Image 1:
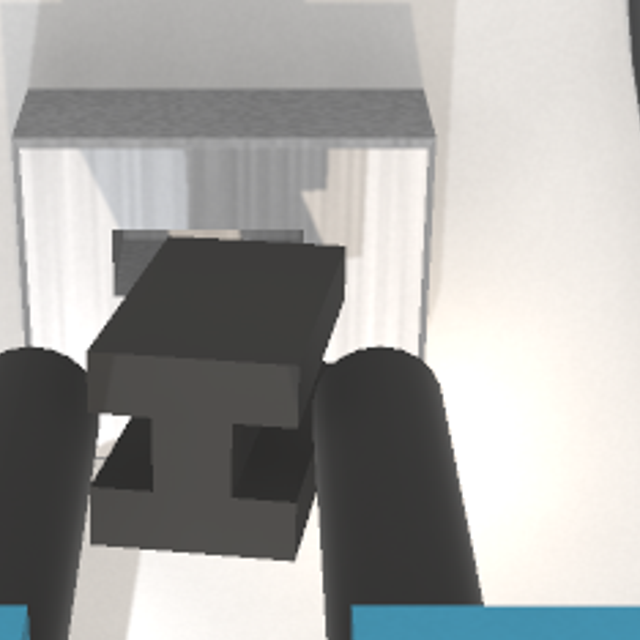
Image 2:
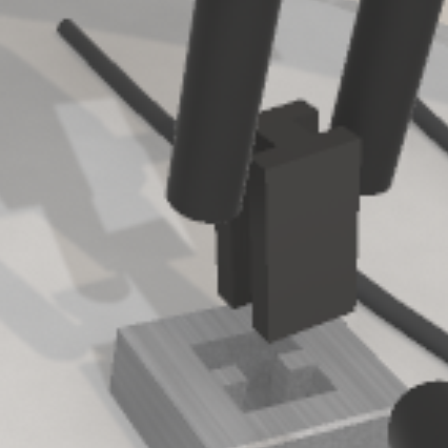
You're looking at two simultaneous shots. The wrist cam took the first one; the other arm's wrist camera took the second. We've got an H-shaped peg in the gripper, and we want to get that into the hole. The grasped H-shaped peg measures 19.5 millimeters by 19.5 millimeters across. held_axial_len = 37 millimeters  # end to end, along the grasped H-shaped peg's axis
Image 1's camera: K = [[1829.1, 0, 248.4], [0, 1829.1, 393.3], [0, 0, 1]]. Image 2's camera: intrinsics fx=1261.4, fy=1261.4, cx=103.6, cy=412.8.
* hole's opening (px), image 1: (208, 316)
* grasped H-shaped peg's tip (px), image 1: (256, 325)
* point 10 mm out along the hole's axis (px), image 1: (206, 355)
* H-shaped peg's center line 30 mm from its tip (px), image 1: (205, 429)
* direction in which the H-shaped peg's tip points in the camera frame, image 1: [0.16, -0.36, 0.92]
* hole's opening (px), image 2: (262, 367)
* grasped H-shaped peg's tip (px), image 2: (285, 303)
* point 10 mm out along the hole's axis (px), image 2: (272, 327)
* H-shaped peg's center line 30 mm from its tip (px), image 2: (284, 167)
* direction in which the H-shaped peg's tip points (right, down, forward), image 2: [0.10, 0.77, 0.63]
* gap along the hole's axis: 11 mm
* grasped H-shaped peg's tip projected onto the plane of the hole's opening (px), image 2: (274, 348)
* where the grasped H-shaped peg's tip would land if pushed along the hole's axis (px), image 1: (255, 282)
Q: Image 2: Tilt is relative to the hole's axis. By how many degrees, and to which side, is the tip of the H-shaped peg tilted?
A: 11° to the right
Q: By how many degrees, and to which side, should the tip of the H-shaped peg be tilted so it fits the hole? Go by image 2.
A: 11° to the left
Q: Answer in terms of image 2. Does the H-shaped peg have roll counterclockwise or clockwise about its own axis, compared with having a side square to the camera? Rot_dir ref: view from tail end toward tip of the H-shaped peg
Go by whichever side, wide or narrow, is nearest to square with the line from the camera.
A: counterclockwise
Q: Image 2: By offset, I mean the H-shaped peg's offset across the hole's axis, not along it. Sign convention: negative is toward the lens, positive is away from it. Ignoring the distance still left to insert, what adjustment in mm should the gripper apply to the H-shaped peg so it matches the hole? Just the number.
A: -7
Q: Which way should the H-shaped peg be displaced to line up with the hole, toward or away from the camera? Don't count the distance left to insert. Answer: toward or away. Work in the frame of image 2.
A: toward
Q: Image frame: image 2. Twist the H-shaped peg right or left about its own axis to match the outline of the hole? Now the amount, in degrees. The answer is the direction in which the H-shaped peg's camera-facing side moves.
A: 0 degrees
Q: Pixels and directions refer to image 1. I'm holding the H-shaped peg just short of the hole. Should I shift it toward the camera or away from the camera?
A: I should shift it away from the camera.
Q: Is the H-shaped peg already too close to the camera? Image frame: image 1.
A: Yes
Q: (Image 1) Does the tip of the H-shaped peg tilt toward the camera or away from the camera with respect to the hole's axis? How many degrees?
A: away, 6 degrees
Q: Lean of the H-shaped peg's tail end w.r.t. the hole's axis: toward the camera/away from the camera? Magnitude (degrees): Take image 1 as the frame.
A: toward, 6 degrees
